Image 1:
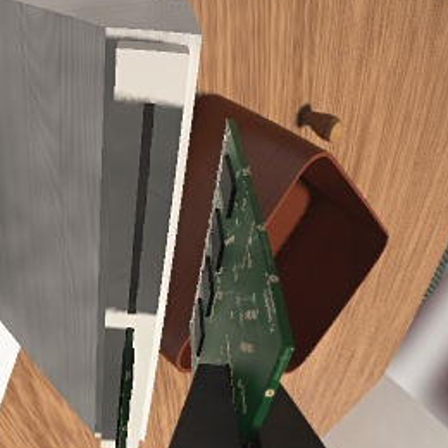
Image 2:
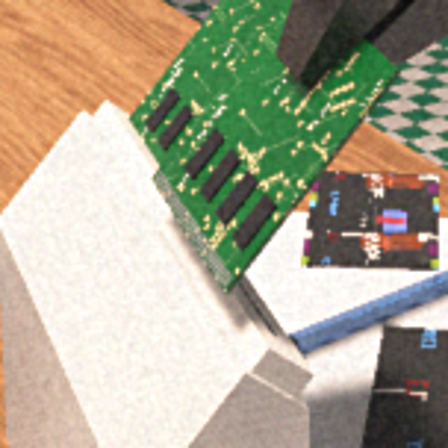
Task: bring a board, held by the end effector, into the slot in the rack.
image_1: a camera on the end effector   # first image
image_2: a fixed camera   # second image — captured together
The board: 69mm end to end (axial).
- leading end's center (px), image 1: (209, 235)
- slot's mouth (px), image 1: (139, 222)
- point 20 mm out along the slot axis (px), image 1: (137, 271)
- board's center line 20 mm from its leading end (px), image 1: (215, 286)
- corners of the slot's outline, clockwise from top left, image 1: (143, 104), (154, 105), (135, 313), (127, 313)
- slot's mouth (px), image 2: (233, 274)
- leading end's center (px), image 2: (186, 233)
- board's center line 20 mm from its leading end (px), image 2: (234, 172)
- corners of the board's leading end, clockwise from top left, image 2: (151, 181), (155, 183), (227, 292), (222, 289)
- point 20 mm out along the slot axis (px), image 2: (280, 214)
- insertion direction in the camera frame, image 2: [-0.61, 0.79, -0.03]
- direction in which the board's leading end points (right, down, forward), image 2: [-0.61, 0.79, -0.03]
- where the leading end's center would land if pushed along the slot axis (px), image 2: (181, 241)
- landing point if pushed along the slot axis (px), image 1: (209, 230)
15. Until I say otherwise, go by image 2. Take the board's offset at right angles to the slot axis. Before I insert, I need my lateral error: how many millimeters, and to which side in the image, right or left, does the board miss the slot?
16 mm, left
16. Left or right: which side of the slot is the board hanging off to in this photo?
left
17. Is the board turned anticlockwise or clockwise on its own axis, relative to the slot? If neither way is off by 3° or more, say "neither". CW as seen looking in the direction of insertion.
neither
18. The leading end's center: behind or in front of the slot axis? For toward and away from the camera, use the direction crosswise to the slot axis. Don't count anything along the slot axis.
in front
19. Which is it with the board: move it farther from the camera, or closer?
Move it farther from the camera, 9 mm.
